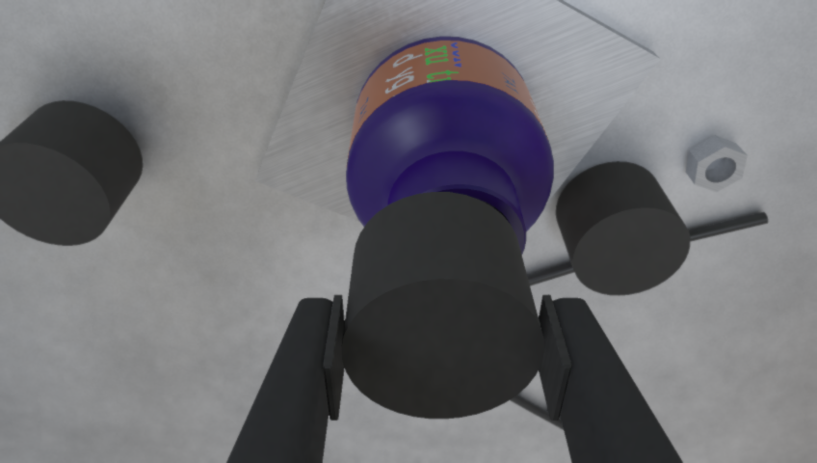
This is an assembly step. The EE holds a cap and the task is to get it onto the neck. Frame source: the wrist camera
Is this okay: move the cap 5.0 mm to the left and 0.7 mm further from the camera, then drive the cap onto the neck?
No. That move goes the wrong way. Tilt the cap's back end 2° further from the camera, pivoting on its leading end. Shift the cap 5.0 mm to the right and 0.7 mm further from the camera. Then push it straight on.
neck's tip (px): (456, 244)
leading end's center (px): (436, 262)
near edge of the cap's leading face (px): (429, 191)
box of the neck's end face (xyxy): [388, 188, 524, 293]
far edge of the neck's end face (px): (459, 293)
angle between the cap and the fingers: 0°
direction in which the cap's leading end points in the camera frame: [0.00, -0.58, 0.81]
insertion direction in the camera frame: [0.00, -0.61, 0.79]
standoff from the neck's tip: 6.5 mm
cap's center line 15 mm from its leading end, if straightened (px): (439, 308)
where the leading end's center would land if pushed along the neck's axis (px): (435, 244)
